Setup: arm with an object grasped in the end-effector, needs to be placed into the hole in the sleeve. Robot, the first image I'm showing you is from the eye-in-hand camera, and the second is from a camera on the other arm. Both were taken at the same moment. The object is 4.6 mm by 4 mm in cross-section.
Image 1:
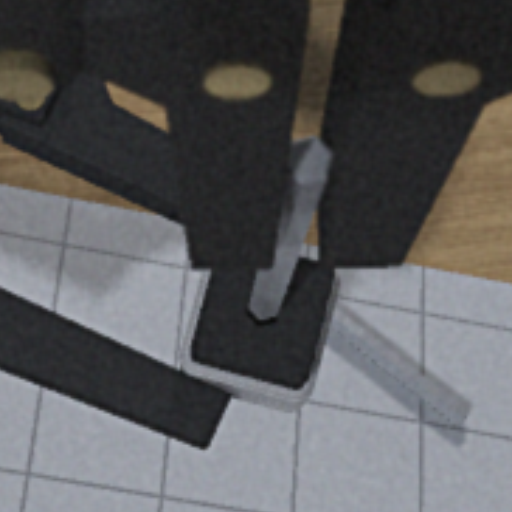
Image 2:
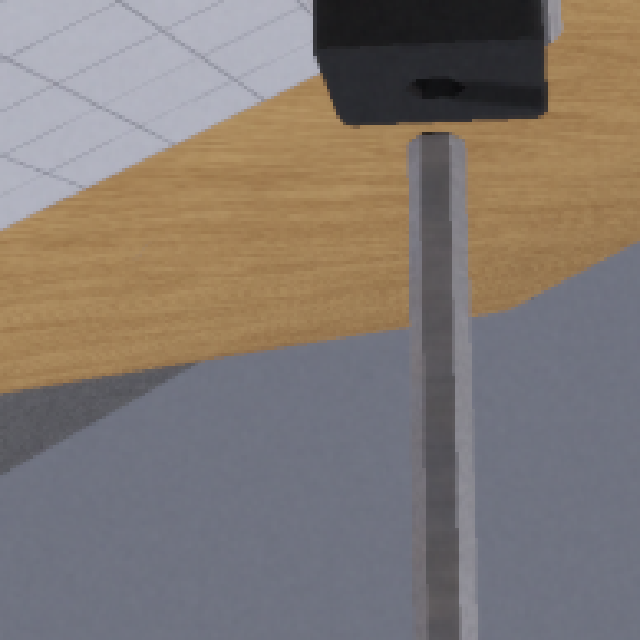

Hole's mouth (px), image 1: (263, 309)
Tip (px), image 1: (264, 304)
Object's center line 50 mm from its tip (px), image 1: (289, 222)
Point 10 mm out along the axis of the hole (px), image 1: (266, 296)
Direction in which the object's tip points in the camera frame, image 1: [0.01, 0.17, 0.99]
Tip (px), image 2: (436, 139)
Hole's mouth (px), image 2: (435, 88)
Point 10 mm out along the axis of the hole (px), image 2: (438, 207)
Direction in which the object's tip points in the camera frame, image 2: [0.01, -0.92, 0.40]
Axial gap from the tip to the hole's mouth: 4.3 mm
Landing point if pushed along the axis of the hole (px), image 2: (435, 88)
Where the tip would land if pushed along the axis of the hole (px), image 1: (263, 309)
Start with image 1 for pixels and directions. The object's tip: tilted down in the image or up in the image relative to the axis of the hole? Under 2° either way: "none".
none
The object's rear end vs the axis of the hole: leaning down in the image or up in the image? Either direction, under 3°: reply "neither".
neither
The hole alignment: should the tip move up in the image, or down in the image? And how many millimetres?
0.0 mm
